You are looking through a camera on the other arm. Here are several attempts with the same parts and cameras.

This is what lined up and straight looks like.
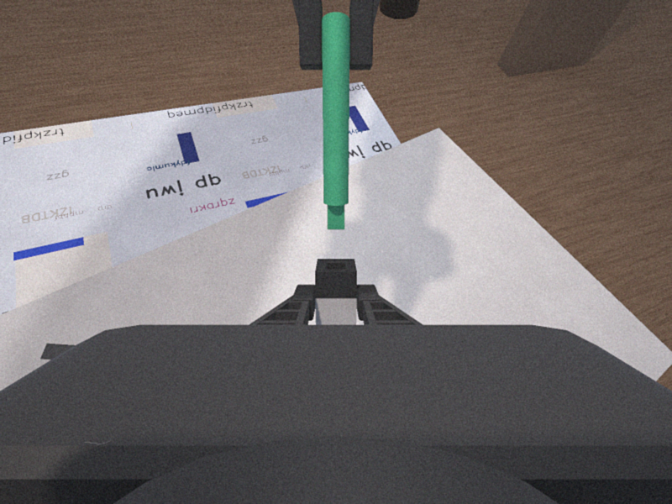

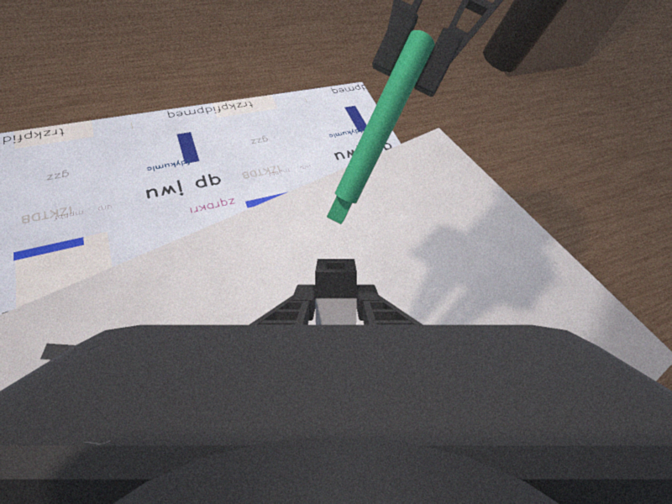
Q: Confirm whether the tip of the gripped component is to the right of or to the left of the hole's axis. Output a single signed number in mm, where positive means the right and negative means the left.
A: -0.4
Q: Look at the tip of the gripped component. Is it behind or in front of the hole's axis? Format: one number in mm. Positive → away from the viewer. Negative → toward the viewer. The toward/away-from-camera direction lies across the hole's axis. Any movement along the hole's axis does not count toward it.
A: 7.3

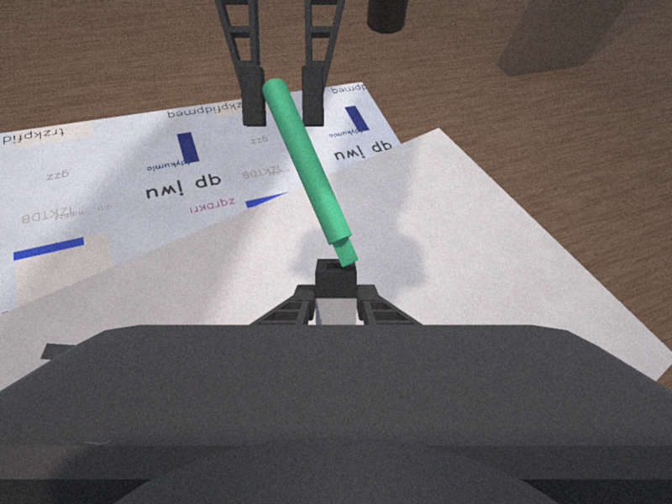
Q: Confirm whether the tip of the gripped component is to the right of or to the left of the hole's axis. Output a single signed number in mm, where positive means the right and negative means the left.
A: 6.5
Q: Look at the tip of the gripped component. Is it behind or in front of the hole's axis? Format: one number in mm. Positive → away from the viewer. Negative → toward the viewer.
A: -8.0

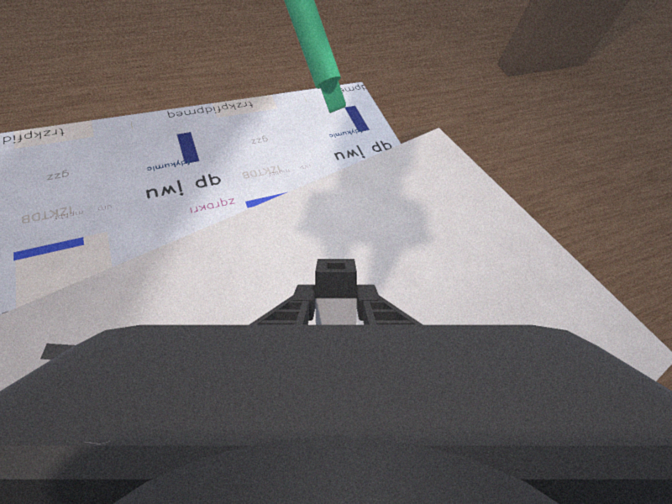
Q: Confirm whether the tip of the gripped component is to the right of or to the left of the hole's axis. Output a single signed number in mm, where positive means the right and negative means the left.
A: 0.7
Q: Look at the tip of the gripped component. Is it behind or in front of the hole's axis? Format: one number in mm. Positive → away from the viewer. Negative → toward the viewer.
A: 1.8

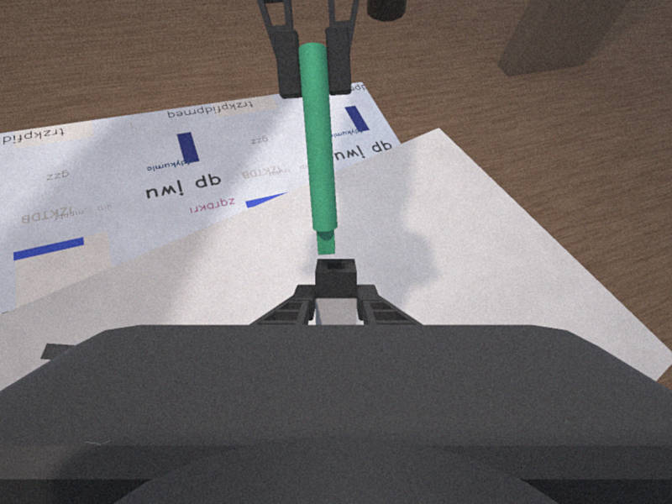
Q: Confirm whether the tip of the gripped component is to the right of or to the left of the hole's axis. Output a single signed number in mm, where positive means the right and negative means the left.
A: -4.0
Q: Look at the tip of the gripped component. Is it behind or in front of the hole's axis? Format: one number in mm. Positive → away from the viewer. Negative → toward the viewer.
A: -1.5

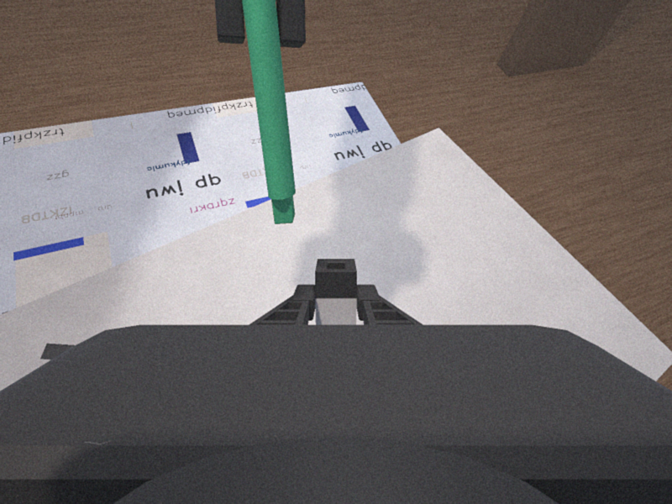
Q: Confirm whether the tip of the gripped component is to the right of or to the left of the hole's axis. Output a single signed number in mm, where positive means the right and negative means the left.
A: -21.6
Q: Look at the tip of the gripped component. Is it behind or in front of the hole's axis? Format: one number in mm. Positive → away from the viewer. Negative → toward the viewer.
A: -8.9

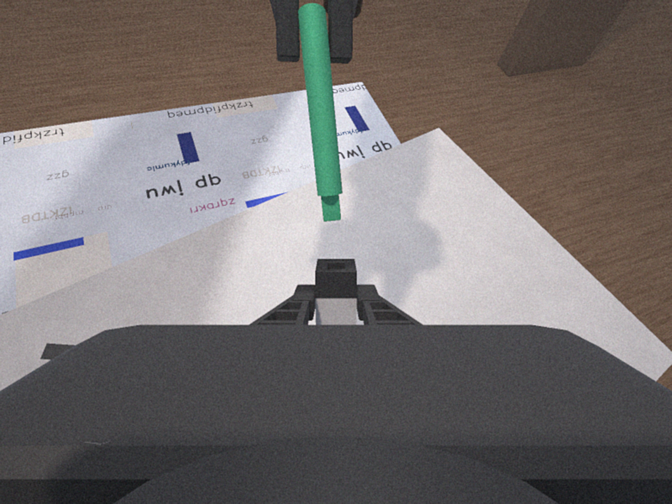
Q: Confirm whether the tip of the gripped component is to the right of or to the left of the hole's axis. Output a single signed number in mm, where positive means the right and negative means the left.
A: -1.5
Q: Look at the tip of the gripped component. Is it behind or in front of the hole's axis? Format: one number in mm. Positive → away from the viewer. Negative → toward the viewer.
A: -0.7
